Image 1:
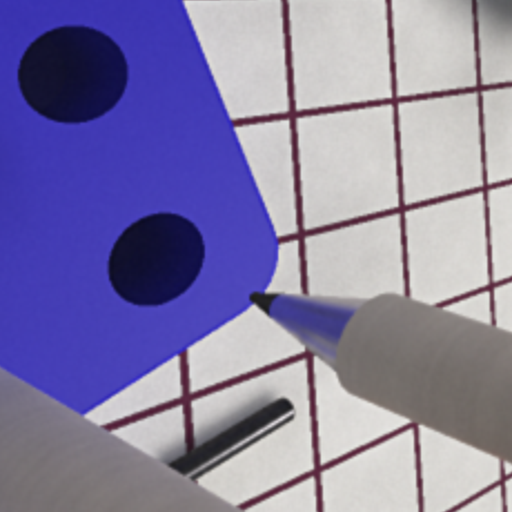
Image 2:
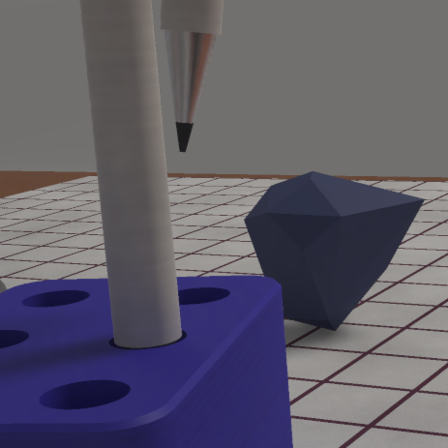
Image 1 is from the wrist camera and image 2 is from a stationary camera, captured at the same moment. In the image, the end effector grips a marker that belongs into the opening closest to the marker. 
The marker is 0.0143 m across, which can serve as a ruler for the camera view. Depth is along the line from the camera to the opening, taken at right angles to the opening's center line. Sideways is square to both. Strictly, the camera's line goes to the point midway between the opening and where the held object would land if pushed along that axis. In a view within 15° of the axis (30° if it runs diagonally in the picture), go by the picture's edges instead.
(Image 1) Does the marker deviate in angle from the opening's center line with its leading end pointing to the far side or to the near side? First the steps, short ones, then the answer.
If it were straight, the marker would be seen about 31° from end-on
It's seen about 39° from end-on
Its rear end leans 39 - 31 = 8° to the far side, so its leading end points to the near side
Answer: near side
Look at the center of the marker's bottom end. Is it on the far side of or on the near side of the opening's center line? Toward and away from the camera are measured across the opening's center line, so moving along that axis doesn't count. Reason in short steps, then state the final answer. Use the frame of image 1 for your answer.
Image 1: leading end at [253, 296], opening at [158, 259]
Image 2: leading end at [182, 151], opening at [196, 295]
Let g be the gap along the axis, d the offset away from image 1's camera, and s the offset downward in image 1
s ≈ 1.3 mm
In image 1 it looks 14.7 mm out along the axis: 0.43 g + 0.9 d - 0.01 s = 14.7
In image 2 it looks 34.2 mm out along the axis: 0.97 g + 0.1 d - 0.21 s = 34.2
Solving: g = 35.6 mm, d = -0.7 mm
Answer: near side
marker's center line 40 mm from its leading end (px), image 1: [439, 367]
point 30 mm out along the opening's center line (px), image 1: [243, 284]
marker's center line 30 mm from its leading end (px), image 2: [190, 23]
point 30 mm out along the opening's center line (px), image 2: [185, 174]
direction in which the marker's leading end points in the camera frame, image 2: [-0.09, 0.98, 0.15]
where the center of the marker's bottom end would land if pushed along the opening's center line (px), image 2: [195, 297]
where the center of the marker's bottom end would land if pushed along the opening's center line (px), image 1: [150, 265]
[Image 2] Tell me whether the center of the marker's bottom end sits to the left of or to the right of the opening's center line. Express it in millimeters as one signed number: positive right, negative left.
-0.2
